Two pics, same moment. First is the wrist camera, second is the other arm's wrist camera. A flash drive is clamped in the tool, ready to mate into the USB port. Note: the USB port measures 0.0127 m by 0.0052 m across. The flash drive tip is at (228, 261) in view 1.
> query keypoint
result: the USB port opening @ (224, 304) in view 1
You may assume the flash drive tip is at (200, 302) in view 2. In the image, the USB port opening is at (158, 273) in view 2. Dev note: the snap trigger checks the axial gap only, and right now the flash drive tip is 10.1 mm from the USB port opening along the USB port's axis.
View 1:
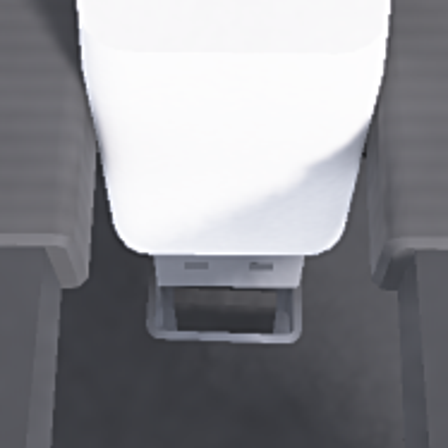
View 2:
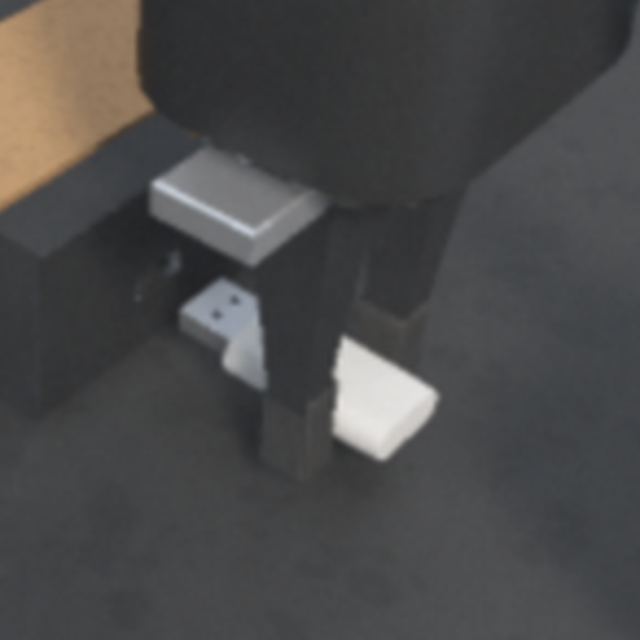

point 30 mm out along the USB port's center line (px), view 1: (224, 198)
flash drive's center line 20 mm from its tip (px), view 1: (230, 172)
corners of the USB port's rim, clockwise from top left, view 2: (136, 277), (180, 246), (179, 269), (135, 300)
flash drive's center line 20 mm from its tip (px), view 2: (288, 354)
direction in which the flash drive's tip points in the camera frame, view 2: [-0.76, -0.47, 0.44]
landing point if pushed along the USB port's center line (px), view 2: (157, 279)
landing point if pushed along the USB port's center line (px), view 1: (228, 292)
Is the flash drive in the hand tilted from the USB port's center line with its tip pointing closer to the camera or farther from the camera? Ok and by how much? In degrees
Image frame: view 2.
1.5 degrees closer
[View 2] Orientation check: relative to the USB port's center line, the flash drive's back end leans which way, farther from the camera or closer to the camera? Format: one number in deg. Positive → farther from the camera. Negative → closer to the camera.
1.5
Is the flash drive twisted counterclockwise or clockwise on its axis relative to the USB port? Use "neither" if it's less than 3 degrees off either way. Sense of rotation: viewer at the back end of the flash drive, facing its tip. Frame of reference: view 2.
neither
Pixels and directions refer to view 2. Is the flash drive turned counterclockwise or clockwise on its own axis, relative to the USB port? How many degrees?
1.7 degrees counterclockwise
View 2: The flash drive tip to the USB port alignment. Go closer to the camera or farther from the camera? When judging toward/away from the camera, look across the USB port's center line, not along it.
closer
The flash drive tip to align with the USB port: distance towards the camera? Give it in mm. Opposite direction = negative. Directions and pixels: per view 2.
0.6
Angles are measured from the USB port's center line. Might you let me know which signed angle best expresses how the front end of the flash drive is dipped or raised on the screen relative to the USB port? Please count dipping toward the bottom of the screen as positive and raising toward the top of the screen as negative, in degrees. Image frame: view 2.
-1.8°
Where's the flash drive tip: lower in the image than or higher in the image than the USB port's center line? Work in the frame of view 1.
higher
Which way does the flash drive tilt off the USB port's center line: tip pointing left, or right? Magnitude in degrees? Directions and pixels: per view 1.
0.2 degrees left
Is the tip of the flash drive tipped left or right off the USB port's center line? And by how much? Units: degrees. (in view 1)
0.2 degrees left
